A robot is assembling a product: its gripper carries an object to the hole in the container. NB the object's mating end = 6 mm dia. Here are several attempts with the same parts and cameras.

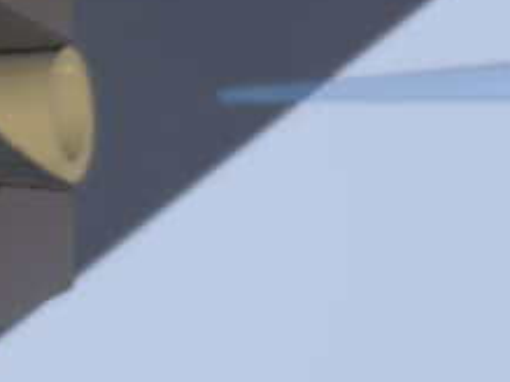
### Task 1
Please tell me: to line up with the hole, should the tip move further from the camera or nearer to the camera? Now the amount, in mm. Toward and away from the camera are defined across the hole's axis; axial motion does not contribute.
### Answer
Further, 0.3 mm

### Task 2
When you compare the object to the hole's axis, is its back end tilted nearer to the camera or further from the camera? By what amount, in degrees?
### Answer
0°

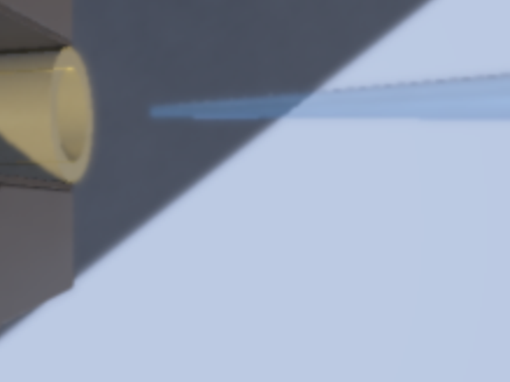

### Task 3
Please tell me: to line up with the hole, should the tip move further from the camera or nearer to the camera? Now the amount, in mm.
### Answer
0.0 mm

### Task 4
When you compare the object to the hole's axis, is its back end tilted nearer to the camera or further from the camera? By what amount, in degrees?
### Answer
0°

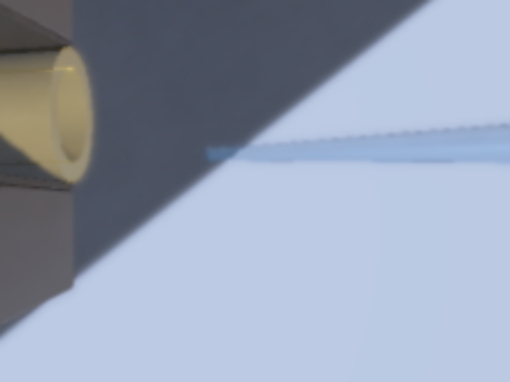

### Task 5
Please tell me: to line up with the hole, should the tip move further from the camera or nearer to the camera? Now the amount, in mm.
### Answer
Nearer, 1.3 mm

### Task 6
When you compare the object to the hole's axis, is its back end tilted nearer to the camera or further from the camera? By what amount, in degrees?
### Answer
Further, 2°

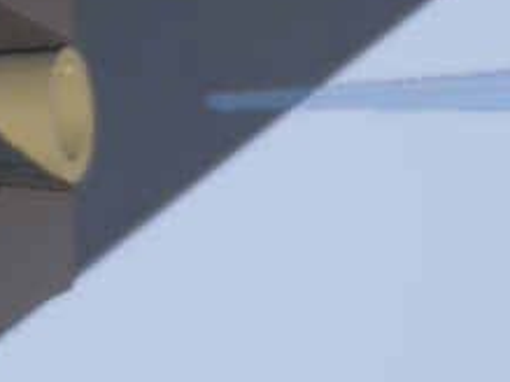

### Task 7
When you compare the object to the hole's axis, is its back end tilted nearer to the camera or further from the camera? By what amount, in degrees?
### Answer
Nearer, 4°

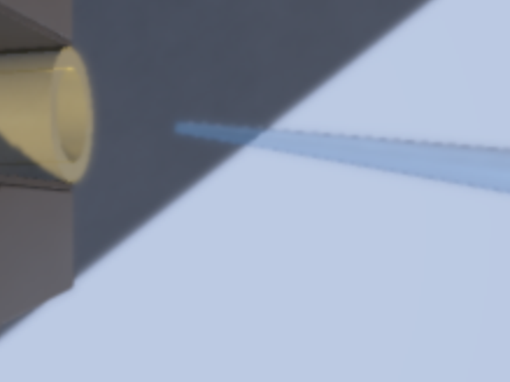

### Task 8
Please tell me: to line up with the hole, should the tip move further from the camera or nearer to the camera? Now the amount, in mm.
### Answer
Further, 2.4 mm

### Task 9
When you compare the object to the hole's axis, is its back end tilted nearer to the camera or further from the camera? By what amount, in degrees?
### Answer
Nearer, 2°

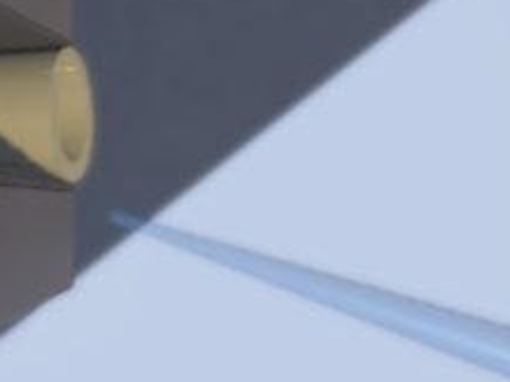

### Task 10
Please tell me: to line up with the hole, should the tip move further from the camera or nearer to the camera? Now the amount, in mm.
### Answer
Nearer, 7.8 mm

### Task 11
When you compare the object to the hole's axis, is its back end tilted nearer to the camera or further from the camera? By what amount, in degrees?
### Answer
Further, 6°

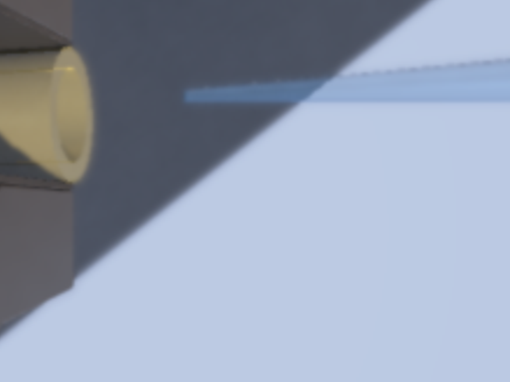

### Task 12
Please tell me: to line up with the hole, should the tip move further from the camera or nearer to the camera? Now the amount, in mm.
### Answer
Further, 0.3 mm

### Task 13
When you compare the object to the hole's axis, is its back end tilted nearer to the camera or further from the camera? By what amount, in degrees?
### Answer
0°

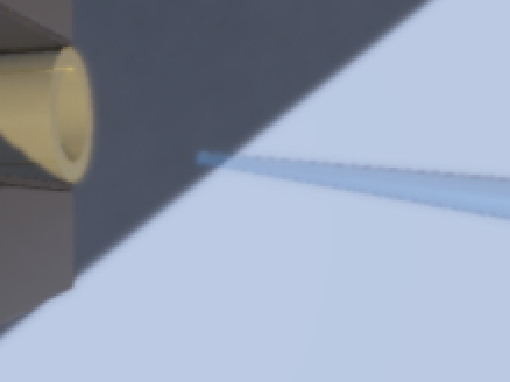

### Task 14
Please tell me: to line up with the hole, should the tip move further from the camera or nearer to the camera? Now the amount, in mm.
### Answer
Nearer, 1.1 mm

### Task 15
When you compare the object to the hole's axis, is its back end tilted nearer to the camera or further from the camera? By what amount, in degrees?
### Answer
Further, 2°
